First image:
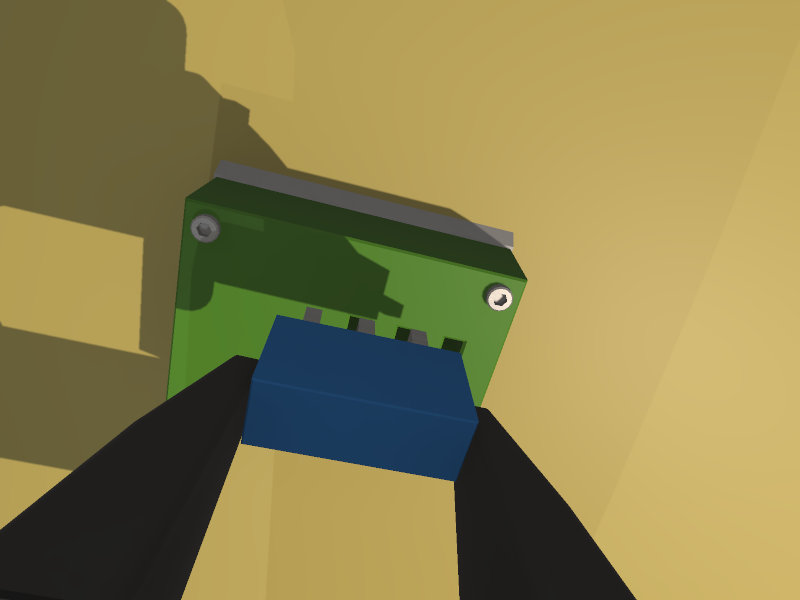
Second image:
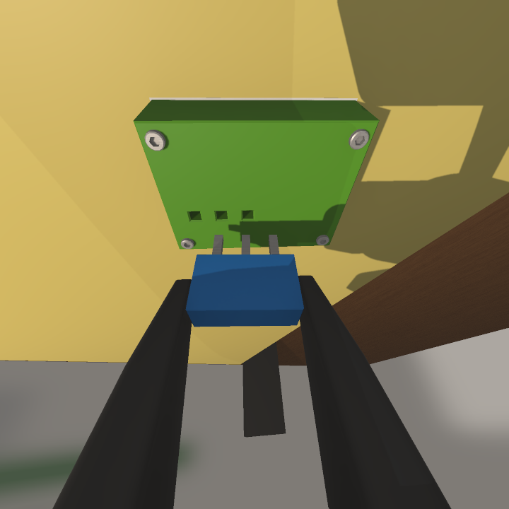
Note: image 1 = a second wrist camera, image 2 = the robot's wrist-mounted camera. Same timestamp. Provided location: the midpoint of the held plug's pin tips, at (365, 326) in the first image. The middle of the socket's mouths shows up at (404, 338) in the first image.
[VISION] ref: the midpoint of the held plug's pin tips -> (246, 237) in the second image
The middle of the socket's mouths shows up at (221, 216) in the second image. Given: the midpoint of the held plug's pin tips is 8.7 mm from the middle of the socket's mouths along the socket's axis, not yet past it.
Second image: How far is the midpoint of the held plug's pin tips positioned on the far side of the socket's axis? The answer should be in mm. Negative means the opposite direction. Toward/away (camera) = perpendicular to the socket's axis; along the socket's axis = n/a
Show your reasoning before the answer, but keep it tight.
The second image: leading end at (246, 237), socket at (221, 216)
The first image: leading end at (365, 326), socket at (404, 338)
Let g be the gap along the axis, d the offset away from the second image's camera, and s the offset to the right in the second image
s ≈ 11.0 mm
In the second image it looks 8.4 mm out along the axis: 0.63 g + 0.77 d - 0.07 s = 8.4
In the first image it looks -3.0 mm out along the axis: 0.47 g - 0.83 d - 0.29 s = -3.0
Solving: g = 8.8 mm, d = 4.7 mm
So: 4.7
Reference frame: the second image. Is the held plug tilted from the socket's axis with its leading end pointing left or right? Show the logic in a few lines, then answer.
Leading end at (246, 237)
30 mm back along its center line: (245, 296)
If it were straight, that would be at (248, 296)
The difference has a component of 2.6 px left
At about 2.78 px/mm, that's 2.6 / 2.78 = 0.9 mm
Its tail end leans asin(0.9 / 30) = 2° that way, so its leading end points right
So: right
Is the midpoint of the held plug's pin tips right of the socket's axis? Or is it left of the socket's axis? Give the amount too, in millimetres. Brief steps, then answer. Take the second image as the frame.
Leading end at (246, 237), socket at (221, 216)
Gap along the axis ≈ 8.7 mm
Pushed straight in, it lands at (245, 224)
Its miss has a component of 23.7 px right
Scale that way ≈ 2.16 px/mm
Offset = 23.7 / 2.16 = 11.0 mm
So: right, 11.0 mm
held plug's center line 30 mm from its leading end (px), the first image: (361, 403)
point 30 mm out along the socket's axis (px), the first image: (406, 410)
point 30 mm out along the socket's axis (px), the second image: (218, 268)
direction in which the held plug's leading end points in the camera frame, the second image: [-0.02, -0.76, 0.65]
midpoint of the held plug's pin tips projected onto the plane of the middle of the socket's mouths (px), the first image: (367, 310)
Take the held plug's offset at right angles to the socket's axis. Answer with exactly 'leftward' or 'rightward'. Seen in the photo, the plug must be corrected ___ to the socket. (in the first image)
rightward
